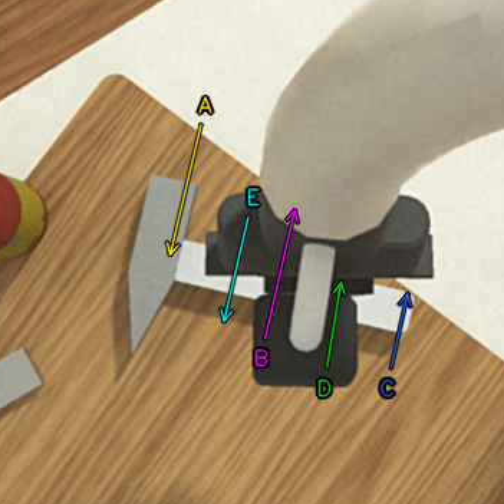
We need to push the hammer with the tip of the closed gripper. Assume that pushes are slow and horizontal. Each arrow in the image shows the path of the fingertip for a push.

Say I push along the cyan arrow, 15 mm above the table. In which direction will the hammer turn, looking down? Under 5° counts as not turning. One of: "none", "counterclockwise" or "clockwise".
clockwise

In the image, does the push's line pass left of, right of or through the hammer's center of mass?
Right of it

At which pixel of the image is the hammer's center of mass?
(170, 252)

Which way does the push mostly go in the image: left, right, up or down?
down

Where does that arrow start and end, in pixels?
From (248, 216) to (224, 321)
